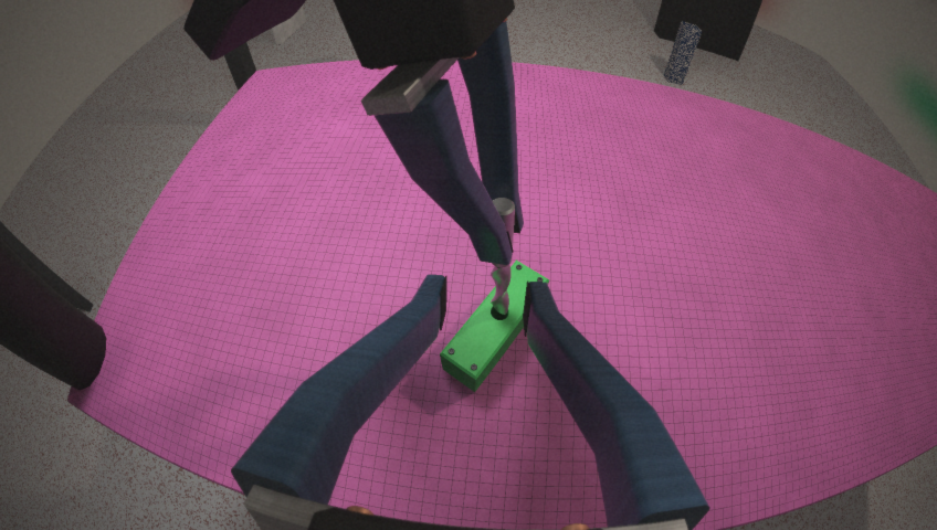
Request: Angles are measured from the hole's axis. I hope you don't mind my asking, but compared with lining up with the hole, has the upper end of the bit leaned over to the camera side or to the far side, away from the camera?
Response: Far side
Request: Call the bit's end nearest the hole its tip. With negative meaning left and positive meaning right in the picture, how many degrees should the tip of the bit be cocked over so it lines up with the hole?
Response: -4°
